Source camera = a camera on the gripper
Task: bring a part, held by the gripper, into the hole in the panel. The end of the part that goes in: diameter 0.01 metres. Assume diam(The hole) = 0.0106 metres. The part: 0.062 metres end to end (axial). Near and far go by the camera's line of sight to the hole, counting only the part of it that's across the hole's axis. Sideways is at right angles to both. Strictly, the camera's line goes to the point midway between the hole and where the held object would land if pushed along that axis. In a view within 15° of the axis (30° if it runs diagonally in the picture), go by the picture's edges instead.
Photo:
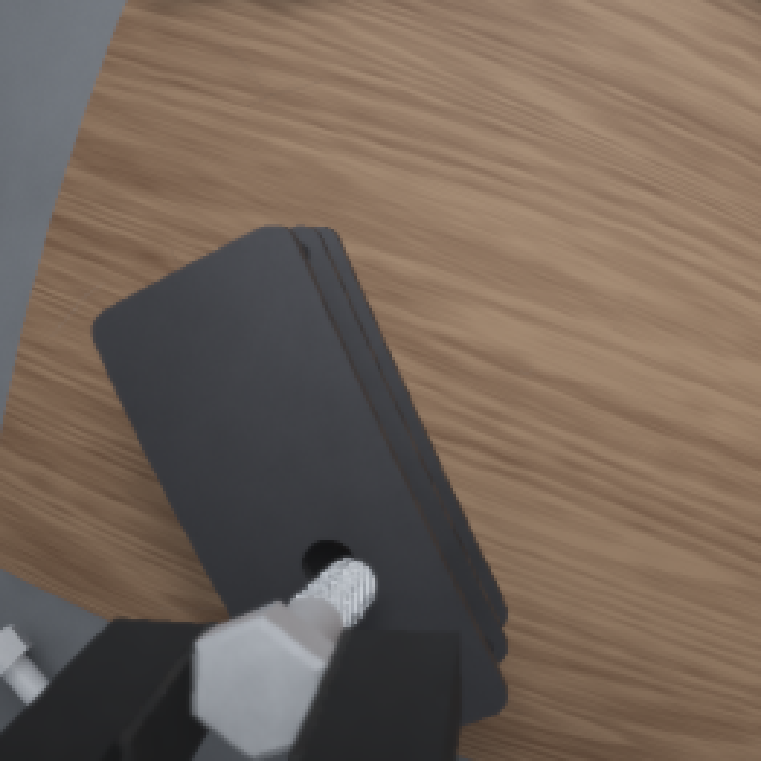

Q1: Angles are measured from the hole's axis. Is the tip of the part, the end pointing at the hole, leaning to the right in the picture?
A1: Yes
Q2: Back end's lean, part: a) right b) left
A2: b
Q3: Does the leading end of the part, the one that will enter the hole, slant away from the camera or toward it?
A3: away
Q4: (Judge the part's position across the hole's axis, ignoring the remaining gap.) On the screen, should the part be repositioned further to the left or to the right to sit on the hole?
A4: It should be repositioned further to the left.
